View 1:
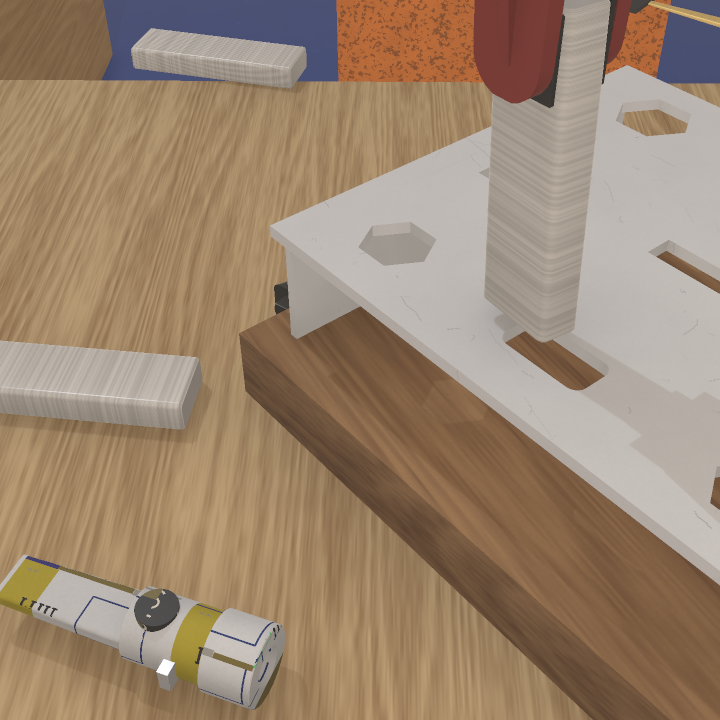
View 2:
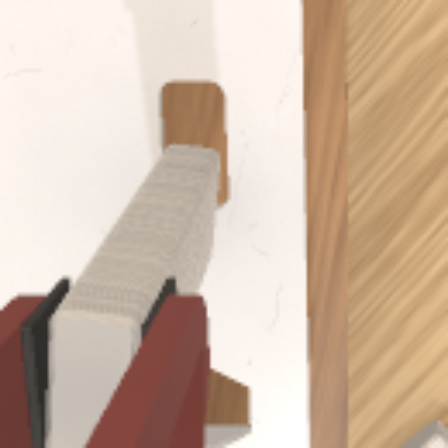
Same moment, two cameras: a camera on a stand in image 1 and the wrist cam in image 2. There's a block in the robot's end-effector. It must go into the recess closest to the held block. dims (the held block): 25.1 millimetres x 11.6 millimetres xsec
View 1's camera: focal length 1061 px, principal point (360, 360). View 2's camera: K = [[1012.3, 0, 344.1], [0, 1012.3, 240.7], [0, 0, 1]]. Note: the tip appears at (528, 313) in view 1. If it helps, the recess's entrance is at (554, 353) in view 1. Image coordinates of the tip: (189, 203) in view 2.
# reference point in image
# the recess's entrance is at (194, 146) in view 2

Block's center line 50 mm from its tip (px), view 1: (541, 134)
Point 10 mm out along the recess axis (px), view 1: (559, 322)
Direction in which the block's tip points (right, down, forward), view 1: [0.04, 0.78, 0.63]
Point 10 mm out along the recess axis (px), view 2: (186, 156)
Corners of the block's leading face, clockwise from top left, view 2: (169, 145), (217, 152), (207, 258), (161, 252)
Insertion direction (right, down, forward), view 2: [0.00, -0.29, 0.96]
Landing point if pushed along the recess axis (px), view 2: (193, 196)
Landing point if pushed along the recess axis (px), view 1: (526, 330)
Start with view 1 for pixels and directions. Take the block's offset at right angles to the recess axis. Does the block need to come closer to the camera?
Yes.
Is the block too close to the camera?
No.
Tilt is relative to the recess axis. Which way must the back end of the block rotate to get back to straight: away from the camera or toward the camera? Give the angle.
Toward the camera, 2.6°
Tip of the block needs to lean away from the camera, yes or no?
Yes
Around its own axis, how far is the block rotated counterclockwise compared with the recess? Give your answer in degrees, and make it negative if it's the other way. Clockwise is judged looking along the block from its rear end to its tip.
-7.9
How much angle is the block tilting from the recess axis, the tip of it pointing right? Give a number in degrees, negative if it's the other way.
2.3
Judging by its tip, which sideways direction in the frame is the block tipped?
Right
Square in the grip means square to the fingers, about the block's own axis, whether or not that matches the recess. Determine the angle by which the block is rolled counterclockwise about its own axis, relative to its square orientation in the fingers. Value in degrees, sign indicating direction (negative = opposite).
-7.9
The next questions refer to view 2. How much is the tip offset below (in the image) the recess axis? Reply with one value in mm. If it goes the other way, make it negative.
11
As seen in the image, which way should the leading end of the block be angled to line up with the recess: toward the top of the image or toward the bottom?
bottom
